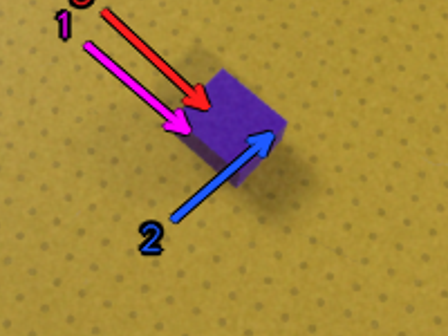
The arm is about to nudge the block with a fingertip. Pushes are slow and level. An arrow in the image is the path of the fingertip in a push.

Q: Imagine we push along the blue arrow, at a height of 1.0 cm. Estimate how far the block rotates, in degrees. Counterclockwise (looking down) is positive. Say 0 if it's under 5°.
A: 48
